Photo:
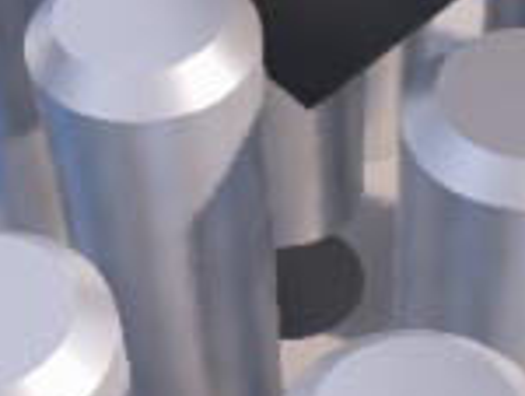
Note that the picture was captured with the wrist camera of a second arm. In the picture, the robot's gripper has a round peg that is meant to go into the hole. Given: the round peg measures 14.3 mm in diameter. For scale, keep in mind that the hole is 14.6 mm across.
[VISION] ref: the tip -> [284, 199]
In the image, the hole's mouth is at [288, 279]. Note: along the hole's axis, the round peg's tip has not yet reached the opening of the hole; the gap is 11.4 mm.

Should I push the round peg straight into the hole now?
Yes. It's lined up and straight, so slide it straight in.

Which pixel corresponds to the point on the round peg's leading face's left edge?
[226, 202]

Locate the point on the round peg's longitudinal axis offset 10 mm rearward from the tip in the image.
[280, 119]

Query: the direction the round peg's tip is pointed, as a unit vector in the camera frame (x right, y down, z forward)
[0.02, 0.55, 0.84]

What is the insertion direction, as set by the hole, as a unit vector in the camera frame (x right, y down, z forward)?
[0.02, 0.55, 0.84]

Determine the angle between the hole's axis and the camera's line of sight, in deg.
39

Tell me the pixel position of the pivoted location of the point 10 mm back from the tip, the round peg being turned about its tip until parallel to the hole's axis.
[280, 119]

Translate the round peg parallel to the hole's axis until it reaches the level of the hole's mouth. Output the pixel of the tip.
[288, 280]
